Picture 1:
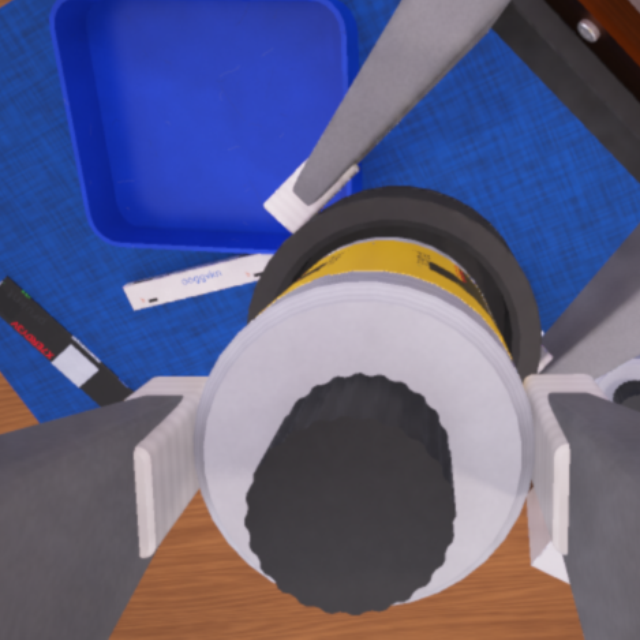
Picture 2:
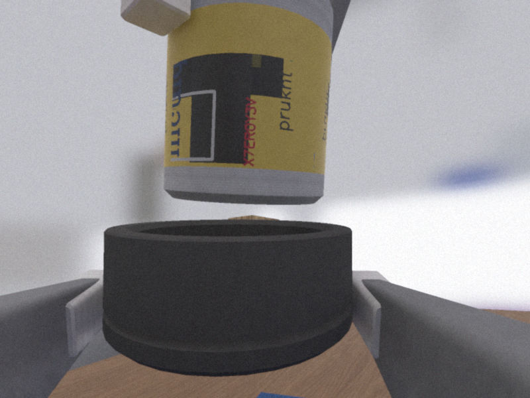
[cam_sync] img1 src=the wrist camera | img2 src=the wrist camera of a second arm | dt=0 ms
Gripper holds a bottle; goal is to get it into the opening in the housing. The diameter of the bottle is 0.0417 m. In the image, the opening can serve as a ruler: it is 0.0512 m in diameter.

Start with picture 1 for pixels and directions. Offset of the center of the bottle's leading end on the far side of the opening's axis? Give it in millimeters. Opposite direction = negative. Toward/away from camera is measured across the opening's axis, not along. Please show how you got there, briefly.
Picture 1: leading end at [388, 339], opening at [393, 344]
Picture 2: leading end at [244, 199], opening at [233, 225]
Let g be the gap along the axis, d the offset away from picture 1's camera, and s the offset to the right in picture 1
s ≈ -1.3 mm
In picture 1 it looks -0.9 mm out along the axis: 0.37 g + 0.93 d + 0.01 s = -0.9
In picture 2 it looks 7.1 mm out along the axis: 1.0 g + 0.07 d - 0.03 s = 7.1
Solving: g = 7.3 mm, d = -3.9 mm
=> -3.9
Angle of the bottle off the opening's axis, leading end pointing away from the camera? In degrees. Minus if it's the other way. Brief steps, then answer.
Leading end at [388, 339]
50 mm back along its center line: [361, 464]
If it were straight, that would be at [353, 494]
The difference has a component of 30.5 px toward the camera
At about 7.76 px/mm, that's 30.5 / 7.76 = 3.9 mm
Its rear end leans asin(3.9 / 50) = 4° that way, so its leading end points away from the camera
=> 4
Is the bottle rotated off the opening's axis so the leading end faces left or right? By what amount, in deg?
0 degrees
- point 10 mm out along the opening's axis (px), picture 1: [389, 363]
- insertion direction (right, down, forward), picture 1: [0.01, -0.18, 0.98]
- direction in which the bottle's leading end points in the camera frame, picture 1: [-0.01, -0.11, 0.99]
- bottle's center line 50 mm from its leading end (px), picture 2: [252, 8]
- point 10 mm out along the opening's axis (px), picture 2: [234, 189]
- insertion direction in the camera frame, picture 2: [-0.01, 1.00, -0.02]
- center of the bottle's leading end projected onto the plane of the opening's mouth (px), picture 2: [244, 226]
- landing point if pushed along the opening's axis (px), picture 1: [391, 326]
